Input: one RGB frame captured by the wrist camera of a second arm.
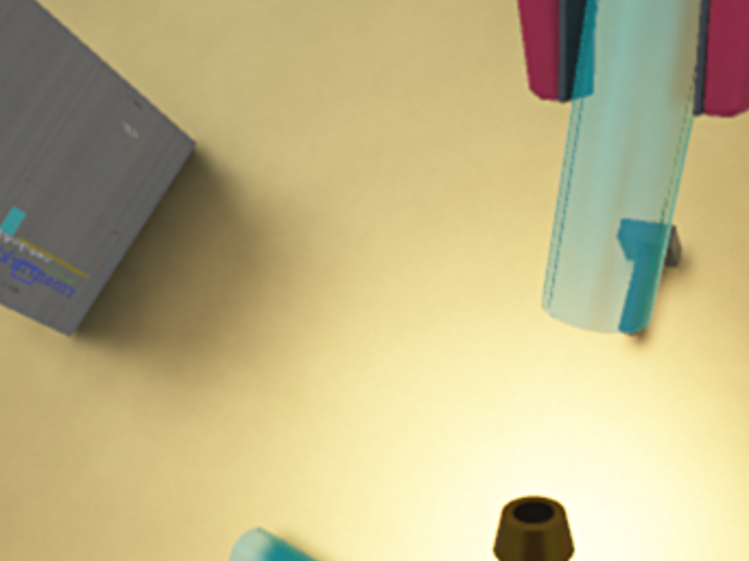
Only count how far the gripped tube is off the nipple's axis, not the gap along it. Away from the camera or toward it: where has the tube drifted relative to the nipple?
Away from it
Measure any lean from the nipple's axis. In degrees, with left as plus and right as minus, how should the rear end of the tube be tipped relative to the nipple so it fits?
+8.5°
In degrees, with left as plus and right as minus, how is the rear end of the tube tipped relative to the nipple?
-8.5°
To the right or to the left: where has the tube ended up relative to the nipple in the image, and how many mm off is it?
To the right, 8.5 mm
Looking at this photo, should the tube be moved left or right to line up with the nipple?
It should be moved left.
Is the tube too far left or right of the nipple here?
right
